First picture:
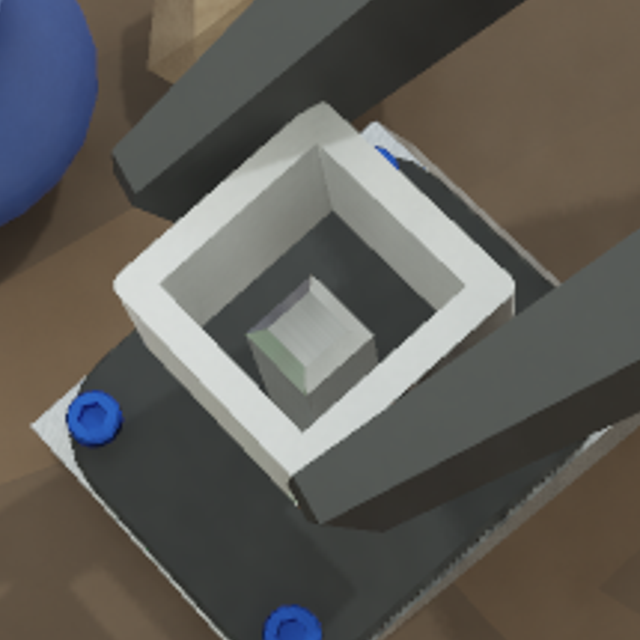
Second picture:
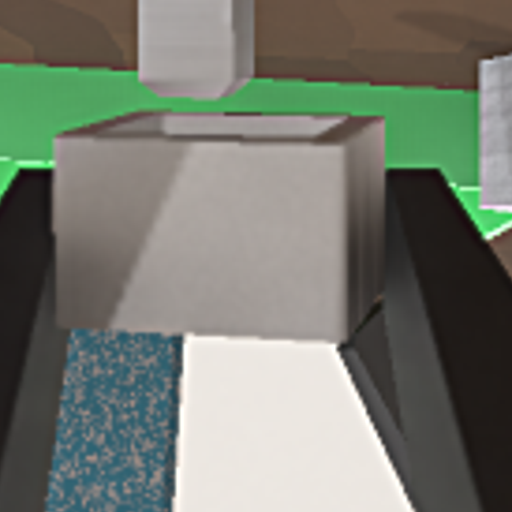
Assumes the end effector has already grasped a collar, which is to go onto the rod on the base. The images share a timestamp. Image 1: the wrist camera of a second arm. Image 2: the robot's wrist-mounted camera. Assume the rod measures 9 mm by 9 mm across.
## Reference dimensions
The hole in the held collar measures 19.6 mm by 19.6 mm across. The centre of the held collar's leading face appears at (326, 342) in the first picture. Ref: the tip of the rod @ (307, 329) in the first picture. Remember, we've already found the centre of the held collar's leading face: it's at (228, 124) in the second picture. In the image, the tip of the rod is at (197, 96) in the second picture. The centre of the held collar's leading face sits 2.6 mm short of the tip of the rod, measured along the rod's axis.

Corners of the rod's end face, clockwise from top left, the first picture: (267, 328), (309, 291), (348, 329), (305, 367)
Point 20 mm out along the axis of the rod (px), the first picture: (287, 257)
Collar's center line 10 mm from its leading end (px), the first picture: (316, 308)
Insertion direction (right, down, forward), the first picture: [0.19, 0.29, 0.94]
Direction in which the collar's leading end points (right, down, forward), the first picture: [0.19, 0.29, 0.94]
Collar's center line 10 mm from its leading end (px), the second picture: (229, 233)
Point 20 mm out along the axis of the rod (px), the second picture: (197, 313)
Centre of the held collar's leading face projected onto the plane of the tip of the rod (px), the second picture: (228, 96)
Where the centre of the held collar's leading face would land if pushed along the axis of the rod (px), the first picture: (328, 350)

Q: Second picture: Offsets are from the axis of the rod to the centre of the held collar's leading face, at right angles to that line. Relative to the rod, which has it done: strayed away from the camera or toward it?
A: toward

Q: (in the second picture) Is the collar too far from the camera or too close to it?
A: Too close to the camera, by 0.7 mm.

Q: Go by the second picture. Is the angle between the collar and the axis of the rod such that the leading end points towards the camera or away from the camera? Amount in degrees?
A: 0°

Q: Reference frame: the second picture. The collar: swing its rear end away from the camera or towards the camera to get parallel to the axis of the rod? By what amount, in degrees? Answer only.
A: 0°

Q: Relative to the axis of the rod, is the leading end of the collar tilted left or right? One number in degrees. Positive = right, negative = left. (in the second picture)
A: 0

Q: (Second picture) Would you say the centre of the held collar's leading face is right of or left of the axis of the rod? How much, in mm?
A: 3.0 mm right

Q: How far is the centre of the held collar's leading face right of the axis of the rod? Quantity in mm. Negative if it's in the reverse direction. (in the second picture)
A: 3.0

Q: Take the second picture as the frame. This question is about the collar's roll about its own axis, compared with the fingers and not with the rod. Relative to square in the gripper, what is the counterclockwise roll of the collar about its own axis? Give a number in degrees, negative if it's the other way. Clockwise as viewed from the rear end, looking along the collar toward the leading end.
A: 14
